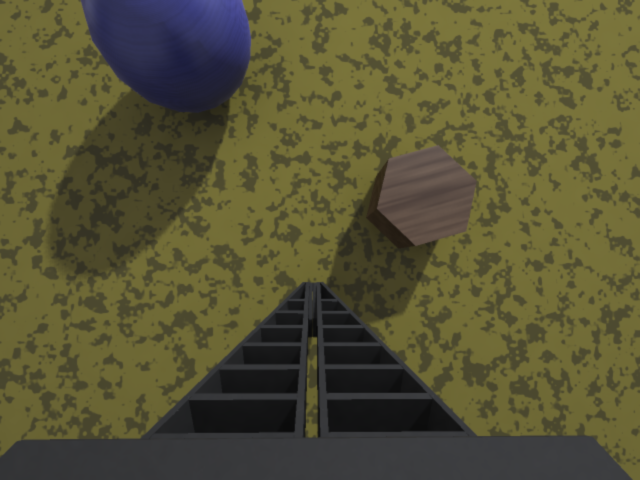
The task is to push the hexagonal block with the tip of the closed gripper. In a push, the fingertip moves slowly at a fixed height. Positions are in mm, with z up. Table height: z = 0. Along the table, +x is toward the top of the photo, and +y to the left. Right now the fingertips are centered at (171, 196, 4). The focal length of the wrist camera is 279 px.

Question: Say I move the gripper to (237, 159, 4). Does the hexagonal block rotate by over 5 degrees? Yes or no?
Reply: Yes
